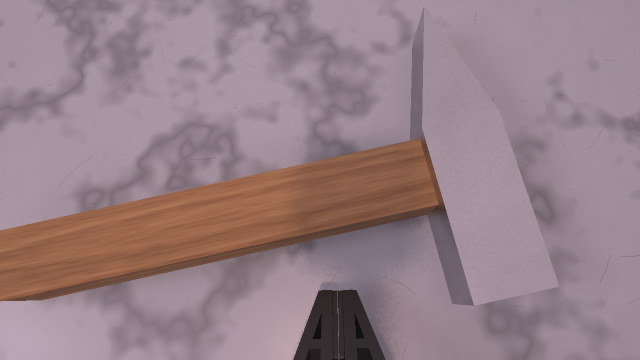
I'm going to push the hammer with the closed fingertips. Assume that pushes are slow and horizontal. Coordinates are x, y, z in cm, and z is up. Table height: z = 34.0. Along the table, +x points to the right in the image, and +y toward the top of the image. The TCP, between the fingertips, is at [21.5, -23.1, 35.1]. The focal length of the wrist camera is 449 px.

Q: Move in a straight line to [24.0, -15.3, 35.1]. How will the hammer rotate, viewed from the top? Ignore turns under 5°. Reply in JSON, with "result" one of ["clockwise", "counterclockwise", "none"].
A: {"result": "clockwise"}

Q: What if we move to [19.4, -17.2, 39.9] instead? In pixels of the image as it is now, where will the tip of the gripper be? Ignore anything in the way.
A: [255, 75]
